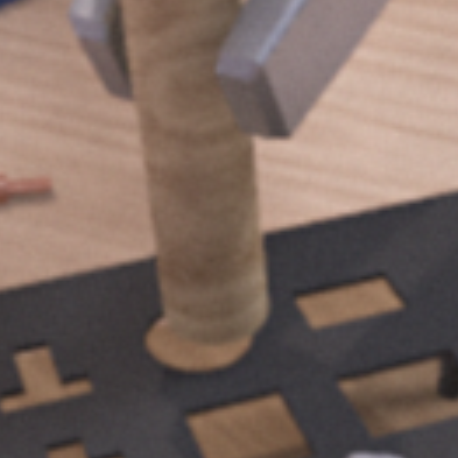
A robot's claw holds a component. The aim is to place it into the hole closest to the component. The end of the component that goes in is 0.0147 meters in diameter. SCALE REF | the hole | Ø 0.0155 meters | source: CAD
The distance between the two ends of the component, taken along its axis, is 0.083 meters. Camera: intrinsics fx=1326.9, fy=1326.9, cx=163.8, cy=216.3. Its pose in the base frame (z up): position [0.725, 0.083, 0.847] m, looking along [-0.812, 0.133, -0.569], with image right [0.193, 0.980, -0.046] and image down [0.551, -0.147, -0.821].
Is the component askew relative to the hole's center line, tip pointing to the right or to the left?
Right

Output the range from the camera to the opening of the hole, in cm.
19.6 cm

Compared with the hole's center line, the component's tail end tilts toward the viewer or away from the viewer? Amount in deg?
2.8 degrees toward

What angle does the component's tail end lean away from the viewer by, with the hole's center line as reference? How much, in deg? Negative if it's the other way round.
-2.8

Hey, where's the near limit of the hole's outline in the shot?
[199, 369]

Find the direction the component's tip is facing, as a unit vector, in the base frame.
[-0.04, 0.07, -1.00]

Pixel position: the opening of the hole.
[198, 334]

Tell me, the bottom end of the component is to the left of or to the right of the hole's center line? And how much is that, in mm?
2.7 mm right

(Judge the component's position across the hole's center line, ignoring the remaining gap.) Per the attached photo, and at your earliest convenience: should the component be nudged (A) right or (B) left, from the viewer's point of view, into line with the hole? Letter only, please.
B

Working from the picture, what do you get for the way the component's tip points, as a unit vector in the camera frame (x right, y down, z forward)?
[0.11, 0.79, 0.60]

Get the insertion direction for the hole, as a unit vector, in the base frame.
[0.00, 0.00, -1.00]

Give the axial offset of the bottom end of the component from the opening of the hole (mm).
5.5

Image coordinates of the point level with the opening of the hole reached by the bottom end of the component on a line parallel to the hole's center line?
[217, 339]

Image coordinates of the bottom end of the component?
[216, 310]
